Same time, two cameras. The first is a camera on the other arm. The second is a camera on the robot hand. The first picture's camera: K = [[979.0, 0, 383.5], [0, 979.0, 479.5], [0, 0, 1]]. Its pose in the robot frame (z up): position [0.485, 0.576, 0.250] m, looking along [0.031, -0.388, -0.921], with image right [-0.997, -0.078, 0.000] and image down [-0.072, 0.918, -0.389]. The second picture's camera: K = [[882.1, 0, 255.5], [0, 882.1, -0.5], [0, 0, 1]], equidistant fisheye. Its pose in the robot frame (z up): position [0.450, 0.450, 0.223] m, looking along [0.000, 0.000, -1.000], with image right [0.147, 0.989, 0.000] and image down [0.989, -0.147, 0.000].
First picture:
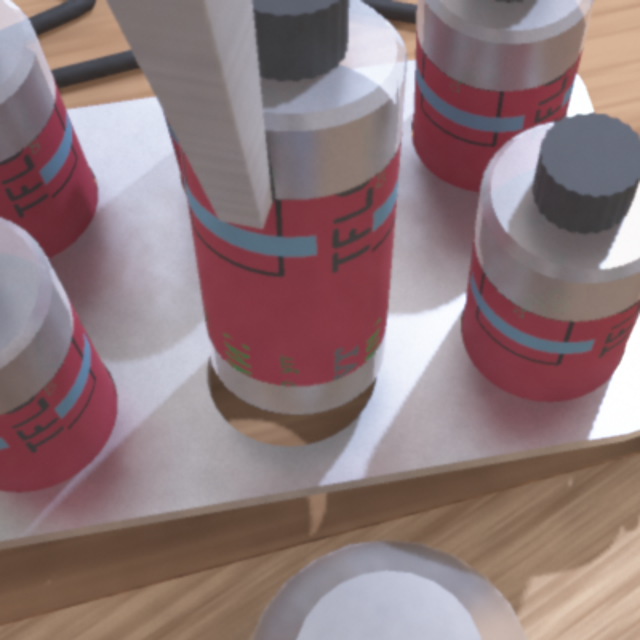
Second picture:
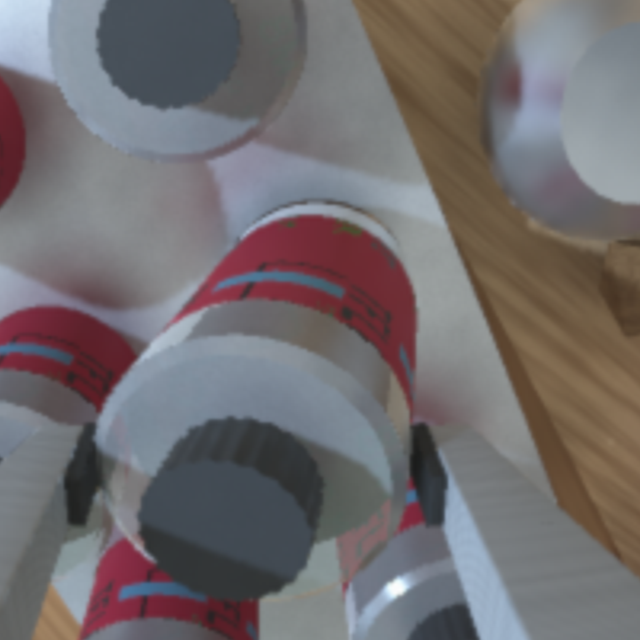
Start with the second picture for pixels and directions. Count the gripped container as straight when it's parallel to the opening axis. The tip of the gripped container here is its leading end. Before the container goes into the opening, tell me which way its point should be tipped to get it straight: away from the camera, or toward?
Toward
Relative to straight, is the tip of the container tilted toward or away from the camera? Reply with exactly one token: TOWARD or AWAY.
AWAY
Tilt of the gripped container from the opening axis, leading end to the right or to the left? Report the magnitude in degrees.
10° right
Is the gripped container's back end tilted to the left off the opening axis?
yes
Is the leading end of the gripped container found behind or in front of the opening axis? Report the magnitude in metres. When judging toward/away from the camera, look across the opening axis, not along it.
0.0024 m in front
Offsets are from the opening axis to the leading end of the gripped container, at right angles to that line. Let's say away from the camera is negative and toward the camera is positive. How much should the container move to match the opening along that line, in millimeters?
-2.4 mm
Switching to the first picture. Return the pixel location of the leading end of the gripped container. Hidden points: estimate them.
[298, 350]
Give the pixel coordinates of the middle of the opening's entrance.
[292, 368]
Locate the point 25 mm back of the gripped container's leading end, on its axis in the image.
[295, 277]
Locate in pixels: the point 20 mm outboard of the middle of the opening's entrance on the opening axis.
[285, 327]
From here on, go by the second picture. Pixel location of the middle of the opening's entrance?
[315, 291]
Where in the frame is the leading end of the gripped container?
[319, 296]
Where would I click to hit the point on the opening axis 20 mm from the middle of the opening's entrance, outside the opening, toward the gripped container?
[322, 321]
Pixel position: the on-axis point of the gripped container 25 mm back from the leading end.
[303, 336]
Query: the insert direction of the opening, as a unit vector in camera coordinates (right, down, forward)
[0.00, 0.00, 1.00]
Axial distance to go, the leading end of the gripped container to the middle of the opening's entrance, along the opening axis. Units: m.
0.0104 m
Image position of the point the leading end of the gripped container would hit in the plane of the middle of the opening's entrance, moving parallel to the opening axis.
[315, 281]
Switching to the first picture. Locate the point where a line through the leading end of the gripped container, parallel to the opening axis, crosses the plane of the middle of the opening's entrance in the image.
[301, 370]
